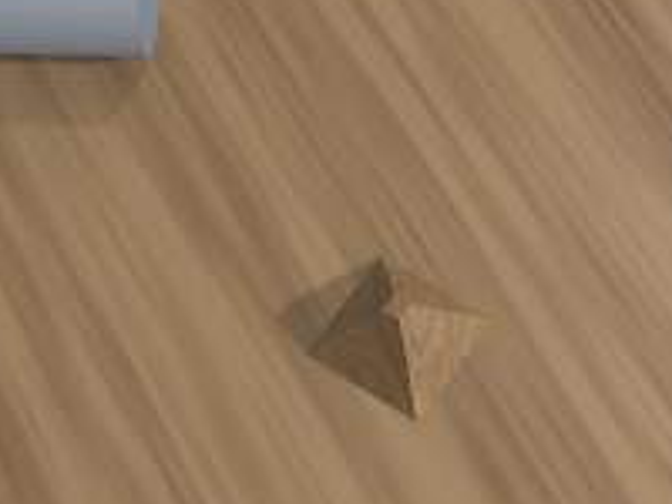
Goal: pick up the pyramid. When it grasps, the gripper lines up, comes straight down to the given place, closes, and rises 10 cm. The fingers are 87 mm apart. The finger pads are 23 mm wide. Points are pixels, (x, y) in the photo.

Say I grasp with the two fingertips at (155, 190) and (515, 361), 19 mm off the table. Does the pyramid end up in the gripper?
No
